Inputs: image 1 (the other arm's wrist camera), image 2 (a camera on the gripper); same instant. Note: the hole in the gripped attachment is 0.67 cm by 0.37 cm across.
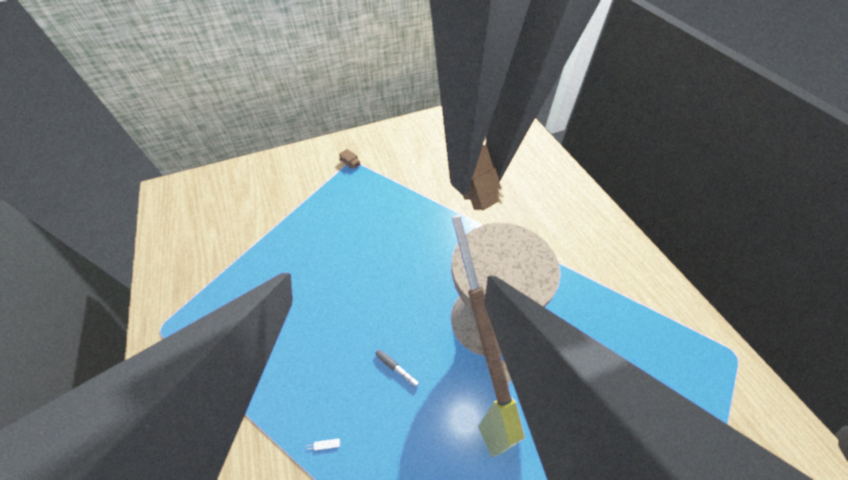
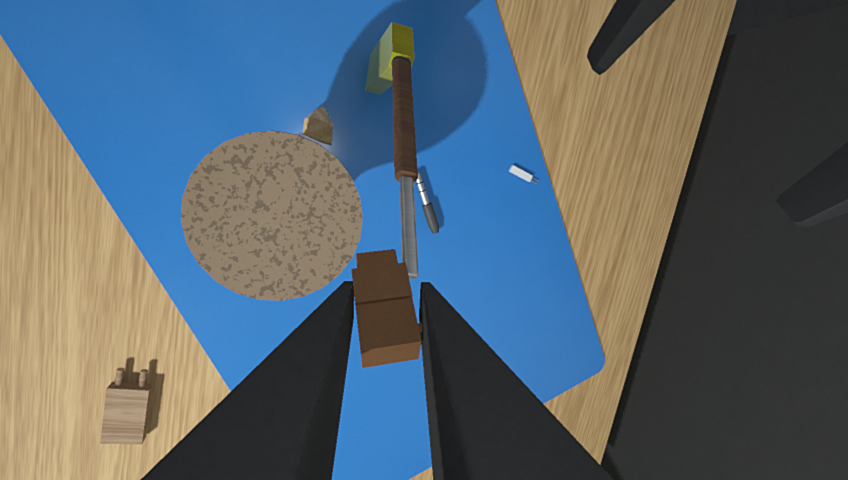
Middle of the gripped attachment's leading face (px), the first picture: (486, 206)
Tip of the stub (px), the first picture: (455, 215)
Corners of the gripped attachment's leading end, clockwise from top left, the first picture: (473, 210), (488, 201), (499, 201), (483, 211)
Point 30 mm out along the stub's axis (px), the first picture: (443, 169)
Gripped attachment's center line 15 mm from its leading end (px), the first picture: (478, 183)
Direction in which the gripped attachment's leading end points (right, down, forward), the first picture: [0.36, 0.88, 0.31]
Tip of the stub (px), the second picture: (410, 277)
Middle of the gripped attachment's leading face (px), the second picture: (375, 259)
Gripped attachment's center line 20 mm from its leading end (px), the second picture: (383, 310)
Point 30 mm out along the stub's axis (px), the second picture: (413, 352)
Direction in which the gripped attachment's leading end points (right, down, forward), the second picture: [-0.20, -0.78, 0.59]
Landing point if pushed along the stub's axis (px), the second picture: (375, 254)
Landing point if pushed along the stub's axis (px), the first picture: (487, 209)
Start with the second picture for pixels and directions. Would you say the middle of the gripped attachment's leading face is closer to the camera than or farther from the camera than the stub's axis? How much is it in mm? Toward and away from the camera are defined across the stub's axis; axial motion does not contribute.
16.6 mm closer
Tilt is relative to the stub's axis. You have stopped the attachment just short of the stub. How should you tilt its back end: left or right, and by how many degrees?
Left, 7.9°
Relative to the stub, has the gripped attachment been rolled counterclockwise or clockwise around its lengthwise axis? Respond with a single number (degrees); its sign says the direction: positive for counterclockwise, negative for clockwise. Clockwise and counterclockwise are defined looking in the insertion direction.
13.3
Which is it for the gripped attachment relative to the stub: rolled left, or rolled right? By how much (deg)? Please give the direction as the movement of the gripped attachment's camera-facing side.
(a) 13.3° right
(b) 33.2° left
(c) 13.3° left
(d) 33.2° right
c
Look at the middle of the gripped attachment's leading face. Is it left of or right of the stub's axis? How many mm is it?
12.5 mm left
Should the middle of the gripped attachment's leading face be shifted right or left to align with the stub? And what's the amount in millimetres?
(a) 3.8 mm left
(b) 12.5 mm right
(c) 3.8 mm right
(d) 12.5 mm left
b
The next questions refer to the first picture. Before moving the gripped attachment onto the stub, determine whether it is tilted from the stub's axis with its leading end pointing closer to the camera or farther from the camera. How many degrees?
6.7° farther
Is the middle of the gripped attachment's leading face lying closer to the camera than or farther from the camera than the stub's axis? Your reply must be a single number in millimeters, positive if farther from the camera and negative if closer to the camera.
-6.1
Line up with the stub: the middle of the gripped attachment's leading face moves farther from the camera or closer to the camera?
Farther
